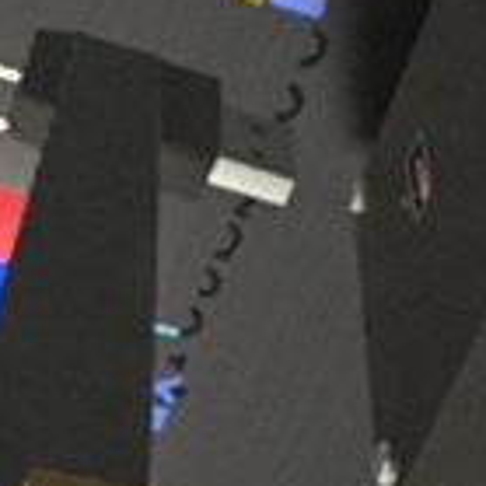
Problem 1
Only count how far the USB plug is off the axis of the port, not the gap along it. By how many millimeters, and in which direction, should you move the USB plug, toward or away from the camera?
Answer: 4.3 mm away from the camera
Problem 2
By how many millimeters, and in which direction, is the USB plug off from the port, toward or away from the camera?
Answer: 4.3 mm toward the camera
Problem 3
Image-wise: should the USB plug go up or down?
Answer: Up
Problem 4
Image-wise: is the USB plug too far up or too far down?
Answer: Too far down
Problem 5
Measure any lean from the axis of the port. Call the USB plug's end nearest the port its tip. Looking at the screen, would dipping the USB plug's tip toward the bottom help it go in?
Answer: No
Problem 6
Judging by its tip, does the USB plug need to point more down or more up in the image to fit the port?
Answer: up
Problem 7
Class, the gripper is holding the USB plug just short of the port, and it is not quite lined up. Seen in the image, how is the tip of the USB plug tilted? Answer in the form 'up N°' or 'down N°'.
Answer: down 5°
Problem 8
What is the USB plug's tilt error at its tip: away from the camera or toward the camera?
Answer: The tip is off by 4° away from the camera.
